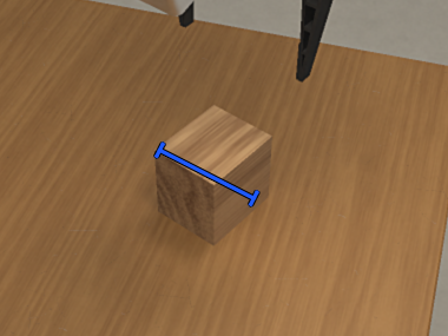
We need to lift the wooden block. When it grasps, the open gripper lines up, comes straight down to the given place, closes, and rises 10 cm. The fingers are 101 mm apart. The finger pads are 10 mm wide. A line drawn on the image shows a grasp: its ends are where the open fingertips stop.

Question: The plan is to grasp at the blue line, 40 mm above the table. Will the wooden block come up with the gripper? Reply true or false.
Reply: true
